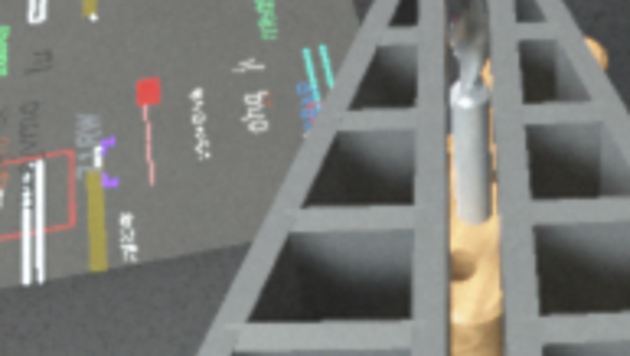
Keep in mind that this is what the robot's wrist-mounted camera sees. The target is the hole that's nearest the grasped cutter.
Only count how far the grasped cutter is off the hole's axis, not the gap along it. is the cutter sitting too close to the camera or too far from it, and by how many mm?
too far from the camera, 4.3 mm
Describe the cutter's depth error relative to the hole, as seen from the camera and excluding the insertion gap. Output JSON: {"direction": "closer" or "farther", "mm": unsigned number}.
{"direction": "farther", "mm": 4.3}
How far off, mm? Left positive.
-3.8 mm
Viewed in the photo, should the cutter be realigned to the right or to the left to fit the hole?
Left
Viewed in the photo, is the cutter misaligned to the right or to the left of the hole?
Right
